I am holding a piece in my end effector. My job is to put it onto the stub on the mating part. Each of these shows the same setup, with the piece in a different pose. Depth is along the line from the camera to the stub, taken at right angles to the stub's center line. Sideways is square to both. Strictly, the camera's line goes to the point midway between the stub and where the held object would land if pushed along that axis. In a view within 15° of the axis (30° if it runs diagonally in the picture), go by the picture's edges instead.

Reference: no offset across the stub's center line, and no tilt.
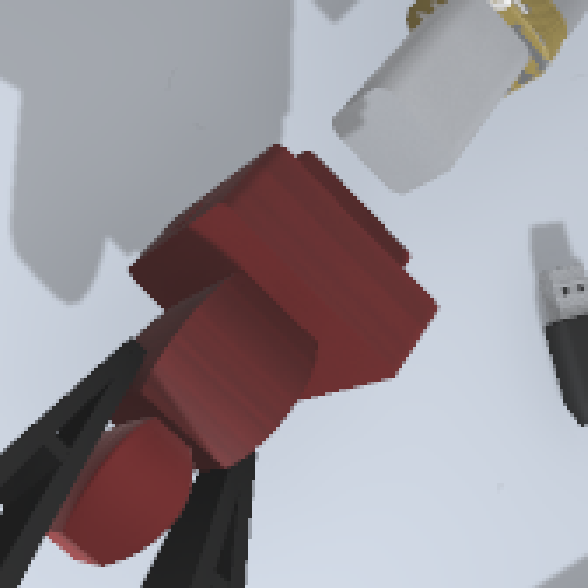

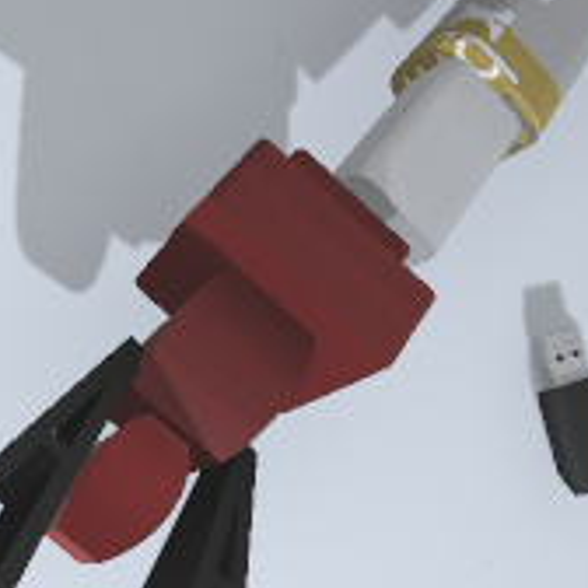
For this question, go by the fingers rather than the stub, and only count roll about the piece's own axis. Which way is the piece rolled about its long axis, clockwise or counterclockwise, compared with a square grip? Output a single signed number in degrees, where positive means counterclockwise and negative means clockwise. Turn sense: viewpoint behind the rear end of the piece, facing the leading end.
6

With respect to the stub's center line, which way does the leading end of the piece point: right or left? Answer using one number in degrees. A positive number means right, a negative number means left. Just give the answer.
0

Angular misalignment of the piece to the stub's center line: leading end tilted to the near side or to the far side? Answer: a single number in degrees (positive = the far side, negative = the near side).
1

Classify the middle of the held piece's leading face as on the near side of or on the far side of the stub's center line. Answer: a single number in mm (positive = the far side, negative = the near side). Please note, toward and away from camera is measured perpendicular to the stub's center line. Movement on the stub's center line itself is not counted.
-1.3

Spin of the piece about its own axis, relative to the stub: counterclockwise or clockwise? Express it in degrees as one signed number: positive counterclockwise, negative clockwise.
6

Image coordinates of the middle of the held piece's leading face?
(326, 223)

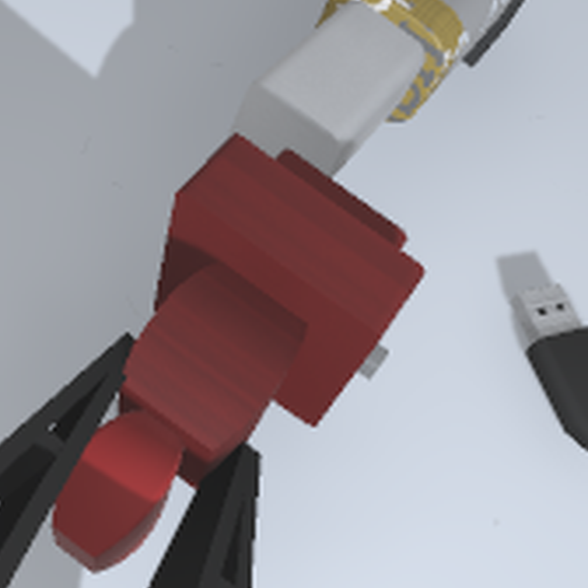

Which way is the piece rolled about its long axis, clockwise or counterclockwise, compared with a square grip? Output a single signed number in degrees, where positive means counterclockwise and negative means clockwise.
19

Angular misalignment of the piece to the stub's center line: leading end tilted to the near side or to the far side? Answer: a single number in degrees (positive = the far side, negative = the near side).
-8

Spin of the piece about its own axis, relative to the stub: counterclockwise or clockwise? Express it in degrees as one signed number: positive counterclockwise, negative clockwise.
1

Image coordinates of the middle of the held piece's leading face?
(328, 226)

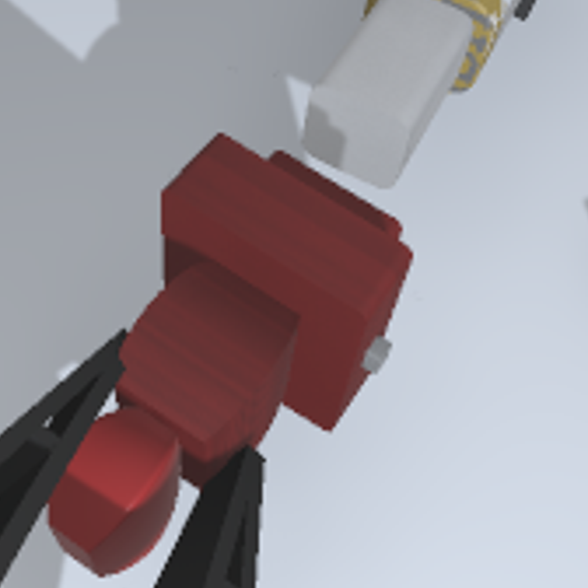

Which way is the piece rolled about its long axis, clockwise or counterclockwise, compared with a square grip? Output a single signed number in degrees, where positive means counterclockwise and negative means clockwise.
27

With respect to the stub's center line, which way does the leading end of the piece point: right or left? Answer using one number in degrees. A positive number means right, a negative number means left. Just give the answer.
6

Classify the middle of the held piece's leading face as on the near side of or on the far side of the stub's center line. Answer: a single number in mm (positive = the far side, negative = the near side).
-3.2

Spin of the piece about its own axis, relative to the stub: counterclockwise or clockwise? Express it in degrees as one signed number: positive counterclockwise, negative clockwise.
-1

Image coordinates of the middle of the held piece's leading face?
(329, 226)

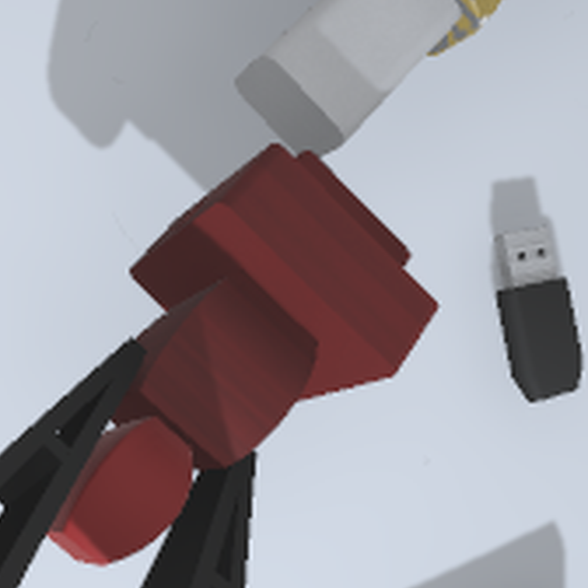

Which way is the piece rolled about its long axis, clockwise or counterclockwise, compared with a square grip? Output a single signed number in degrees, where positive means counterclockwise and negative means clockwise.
1

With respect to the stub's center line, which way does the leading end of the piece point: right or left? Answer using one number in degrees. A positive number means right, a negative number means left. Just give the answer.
-1

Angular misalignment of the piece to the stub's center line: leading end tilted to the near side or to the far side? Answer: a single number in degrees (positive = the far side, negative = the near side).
11

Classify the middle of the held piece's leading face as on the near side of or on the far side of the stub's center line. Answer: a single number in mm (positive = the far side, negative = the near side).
1.5

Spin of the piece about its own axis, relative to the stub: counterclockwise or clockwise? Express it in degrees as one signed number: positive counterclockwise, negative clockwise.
1

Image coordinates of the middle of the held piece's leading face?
(325, 223)

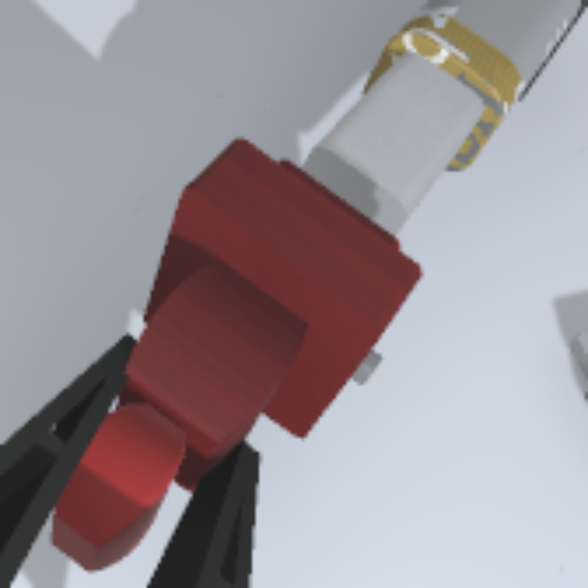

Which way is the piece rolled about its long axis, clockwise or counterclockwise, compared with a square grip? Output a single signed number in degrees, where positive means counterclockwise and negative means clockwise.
19

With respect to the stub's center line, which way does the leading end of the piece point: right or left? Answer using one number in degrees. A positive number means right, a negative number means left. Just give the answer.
0

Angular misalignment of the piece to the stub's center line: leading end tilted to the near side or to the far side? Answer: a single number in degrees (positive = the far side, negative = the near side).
0

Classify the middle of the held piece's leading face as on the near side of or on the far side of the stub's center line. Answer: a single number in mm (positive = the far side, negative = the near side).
0.3

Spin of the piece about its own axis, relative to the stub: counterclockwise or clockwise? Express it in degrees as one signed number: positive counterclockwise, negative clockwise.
0

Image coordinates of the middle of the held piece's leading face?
(320, 238)

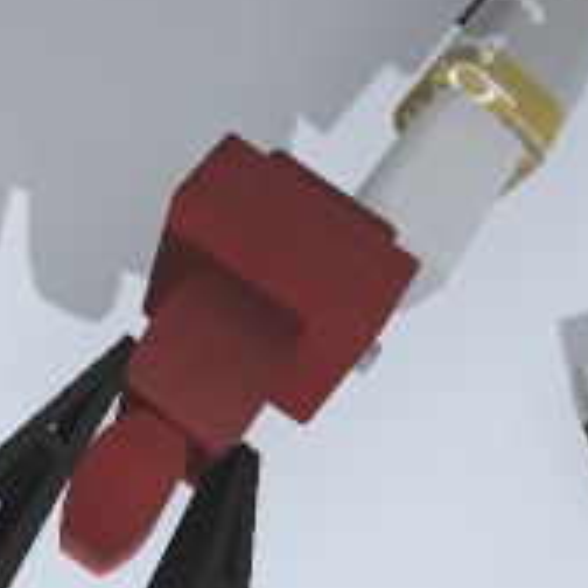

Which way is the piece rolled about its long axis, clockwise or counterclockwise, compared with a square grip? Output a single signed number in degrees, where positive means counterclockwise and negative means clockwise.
18

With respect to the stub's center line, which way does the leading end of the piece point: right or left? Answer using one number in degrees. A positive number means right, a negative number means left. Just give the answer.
-1

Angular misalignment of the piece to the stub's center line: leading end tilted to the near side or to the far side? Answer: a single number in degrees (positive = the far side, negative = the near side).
1

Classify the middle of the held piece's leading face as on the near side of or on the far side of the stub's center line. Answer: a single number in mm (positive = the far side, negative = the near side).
-0.2

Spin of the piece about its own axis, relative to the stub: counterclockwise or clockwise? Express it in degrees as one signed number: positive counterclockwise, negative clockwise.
9

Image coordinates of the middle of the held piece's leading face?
(316, 224)

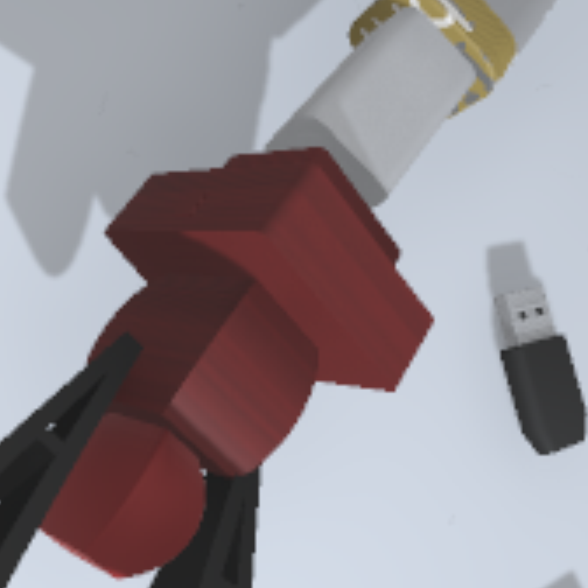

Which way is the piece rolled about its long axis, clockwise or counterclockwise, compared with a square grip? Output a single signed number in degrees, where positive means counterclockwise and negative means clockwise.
-19

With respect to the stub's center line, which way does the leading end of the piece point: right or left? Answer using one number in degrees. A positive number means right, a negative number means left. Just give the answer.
-3

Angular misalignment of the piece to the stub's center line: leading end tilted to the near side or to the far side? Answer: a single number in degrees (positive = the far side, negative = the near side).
-3

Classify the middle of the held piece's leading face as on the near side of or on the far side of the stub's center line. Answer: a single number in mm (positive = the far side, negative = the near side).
-3.4

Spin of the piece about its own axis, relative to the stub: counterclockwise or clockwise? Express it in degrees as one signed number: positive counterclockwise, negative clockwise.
-19

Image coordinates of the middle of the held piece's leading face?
(314, 204)
